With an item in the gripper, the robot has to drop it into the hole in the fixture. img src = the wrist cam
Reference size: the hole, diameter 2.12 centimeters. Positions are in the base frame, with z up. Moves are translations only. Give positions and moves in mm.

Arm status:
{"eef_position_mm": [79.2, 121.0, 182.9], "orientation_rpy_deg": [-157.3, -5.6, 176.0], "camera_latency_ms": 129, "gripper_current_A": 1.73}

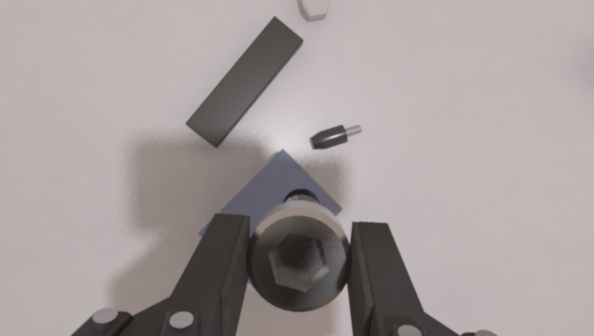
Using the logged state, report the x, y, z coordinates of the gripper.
[79.2, 121.0, 182.9]
